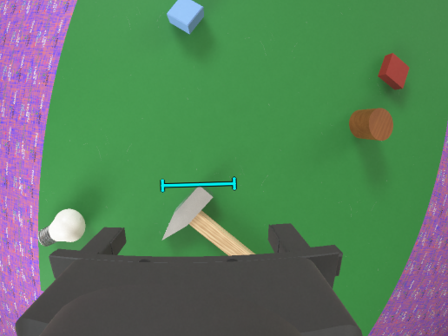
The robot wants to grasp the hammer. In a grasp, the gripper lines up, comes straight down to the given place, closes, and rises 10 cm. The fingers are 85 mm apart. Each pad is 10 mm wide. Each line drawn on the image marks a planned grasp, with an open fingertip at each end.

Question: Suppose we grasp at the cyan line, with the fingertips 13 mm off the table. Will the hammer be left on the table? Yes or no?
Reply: Yes
